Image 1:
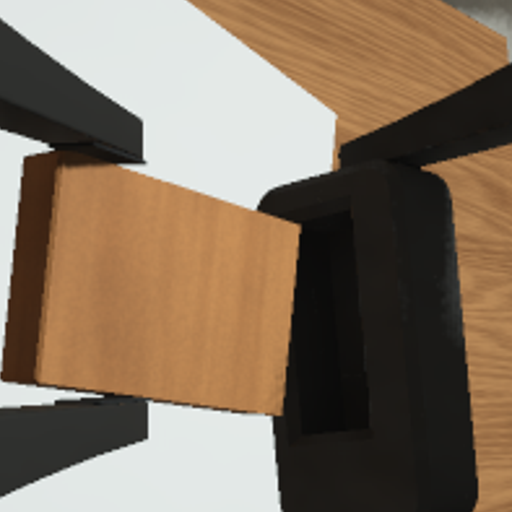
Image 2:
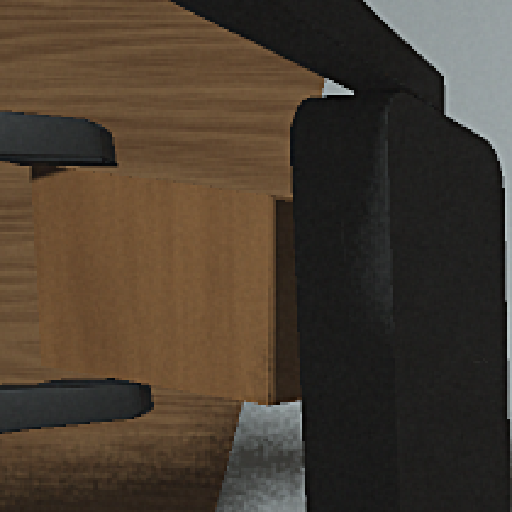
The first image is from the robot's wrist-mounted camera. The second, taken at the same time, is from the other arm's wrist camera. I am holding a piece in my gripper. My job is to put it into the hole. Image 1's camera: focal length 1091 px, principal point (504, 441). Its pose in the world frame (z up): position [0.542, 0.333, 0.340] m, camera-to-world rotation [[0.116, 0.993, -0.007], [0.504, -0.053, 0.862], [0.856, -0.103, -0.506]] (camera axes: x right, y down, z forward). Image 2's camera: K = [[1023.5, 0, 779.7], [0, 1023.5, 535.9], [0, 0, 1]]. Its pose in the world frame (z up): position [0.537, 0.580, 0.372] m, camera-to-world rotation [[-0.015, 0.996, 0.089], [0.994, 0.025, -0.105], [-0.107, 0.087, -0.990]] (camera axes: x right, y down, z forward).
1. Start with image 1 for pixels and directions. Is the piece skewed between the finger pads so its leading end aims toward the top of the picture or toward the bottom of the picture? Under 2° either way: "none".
down
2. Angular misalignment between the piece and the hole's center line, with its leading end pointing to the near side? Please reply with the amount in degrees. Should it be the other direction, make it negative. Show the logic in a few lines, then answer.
Leading end at (273, 321)
30 mm back along its center line: (126, 288)
If it were straight, that would be at (131, 315)
The difference has a component of 7.5 px to the far side
At about 4.15 px/mm, that's 7.5 / 4.15 = 1.8 mm
Its back end leans asin(1.8 / 30) = 3° that way, so its leading end points to the near side
Answer: 3
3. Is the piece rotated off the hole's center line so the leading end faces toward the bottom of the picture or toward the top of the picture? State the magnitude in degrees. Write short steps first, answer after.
Leading end at (273, 321)
30 mm back along its center line: (126, 288)
If it were straight, that would be at (131, 315)
The difference has a component of 26.8 px toward the top of the picture
At about 6.49 px/mm, that's 26.8 / 6.49 = 4.1 mm
Its back end leans asin(4.1 / 30) = 8° that way, so its leading end points toward the bottom of the picture
Answer: down, 8°
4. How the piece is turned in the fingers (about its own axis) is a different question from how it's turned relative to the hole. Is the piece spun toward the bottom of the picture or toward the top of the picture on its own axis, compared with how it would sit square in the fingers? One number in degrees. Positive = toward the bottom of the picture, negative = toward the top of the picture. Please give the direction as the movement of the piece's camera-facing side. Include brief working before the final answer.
Across its leading end, its midline runs from (264, 412) to (282, 231)
Square in the fingers, that would run from (264, 412) to (282, 231)
So it's rolled about 0°
Answer: 0
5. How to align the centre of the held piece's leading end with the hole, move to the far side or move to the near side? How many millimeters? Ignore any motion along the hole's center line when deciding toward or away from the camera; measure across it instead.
far side, 1.6 mm
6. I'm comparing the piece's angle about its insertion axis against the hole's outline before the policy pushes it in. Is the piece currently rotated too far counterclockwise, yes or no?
No.
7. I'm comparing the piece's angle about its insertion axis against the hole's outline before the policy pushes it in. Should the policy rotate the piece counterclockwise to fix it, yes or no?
Yes.
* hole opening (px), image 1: (318, 324)
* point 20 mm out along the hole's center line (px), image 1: (238, 321)
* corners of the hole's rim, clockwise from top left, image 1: (275, 225), (343, 207), (363, 429), (294, 436)
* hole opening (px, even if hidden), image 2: (371, 303)
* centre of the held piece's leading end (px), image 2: (293, 303)
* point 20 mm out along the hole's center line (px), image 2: (262, 304)
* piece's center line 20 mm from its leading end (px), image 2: (189, 287)
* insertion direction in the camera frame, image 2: [0.99, 0.03, -0.16]
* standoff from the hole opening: 13.3 mm
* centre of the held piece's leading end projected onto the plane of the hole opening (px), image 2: (366, 302)
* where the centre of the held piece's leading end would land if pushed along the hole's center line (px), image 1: (324, 323)
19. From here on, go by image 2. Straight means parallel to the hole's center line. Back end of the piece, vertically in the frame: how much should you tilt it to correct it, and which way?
8°, down
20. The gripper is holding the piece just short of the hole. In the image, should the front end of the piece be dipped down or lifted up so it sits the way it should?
up
